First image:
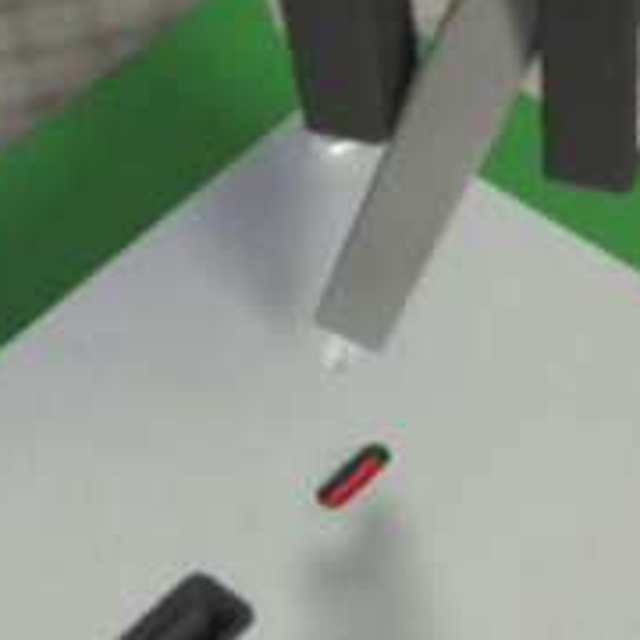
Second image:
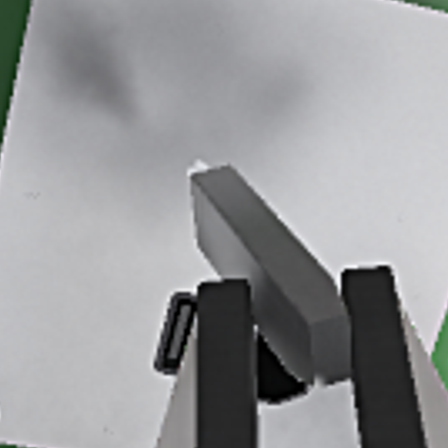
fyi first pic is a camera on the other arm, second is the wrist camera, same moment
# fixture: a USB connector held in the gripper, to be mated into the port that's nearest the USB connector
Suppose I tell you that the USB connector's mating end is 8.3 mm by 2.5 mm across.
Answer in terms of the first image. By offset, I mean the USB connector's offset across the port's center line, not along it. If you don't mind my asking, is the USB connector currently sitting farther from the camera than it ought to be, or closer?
farther
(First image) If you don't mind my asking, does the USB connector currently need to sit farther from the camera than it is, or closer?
closer
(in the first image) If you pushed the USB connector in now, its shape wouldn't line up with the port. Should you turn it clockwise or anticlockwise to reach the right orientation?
Turn it clockwise.
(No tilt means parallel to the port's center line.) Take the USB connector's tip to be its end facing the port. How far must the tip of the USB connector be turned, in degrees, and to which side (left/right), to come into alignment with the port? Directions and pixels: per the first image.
12.3 degrees, right
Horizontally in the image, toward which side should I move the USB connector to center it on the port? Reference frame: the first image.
The right.
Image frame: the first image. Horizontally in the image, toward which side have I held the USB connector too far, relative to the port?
The left.
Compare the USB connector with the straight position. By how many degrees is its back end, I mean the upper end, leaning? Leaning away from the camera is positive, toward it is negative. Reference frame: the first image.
-9.0°
